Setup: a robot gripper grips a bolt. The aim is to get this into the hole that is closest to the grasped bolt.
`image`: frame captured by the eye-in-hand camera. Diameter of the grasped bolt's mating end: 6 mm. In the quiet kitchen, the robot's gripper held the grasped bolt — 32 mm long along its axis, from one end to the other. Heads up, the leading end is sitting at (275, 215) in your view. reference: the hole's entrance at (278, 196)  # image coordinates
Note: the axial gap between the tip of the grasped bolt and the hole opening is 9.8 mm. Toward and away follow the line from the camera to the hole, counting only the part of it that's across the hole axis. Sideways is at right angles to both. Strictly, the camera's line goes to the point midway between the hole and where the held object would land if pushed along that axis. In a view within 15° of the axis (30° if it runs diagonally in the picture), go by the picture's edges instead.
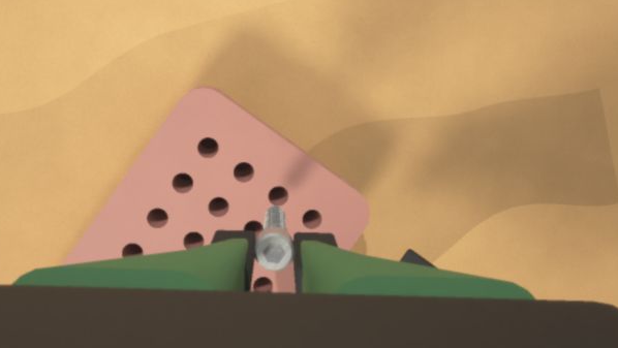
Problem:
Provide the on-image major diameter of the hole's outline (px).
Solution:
21 px
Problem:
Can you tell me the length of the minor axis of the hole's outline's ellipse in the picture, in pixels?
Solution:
20 px
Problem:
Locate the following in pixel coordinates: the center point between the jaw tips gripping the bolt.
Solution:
(274, 245)
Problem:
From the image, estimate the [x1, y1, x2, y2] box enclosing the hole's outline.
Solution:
[268, 186, 288, 206]
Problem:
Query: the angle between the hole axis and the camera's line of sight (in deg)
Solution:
16 degrees
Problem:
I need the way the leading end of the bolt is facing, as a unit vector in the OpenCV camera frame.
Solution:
[0.01, -0.11, 0.99]
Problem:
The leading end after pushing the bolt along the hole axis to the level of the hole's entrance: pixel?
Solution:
(271, 205)
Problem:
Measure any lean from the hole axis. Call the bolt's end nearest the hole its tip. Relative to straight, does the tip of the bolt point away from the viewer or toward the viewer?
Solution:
away
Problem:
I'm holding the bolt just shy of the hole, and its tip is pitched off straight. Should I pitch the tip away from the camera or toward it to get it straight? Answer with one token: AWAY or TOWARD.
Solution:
TOWARD
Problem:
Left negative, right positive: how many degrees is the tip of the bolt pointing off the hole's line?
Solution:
6°
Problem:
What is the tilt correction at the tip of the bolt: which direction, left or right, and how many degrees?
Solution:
Left, 6°
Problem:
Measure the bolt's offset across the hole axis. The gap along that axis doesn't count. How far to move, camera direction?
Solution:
2.0 mm toward the camera.
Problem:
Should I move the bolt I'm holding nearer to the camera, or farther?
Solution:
I should move it nearer.
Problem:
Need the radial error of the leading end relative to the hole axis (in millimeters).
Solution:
3.8 mm
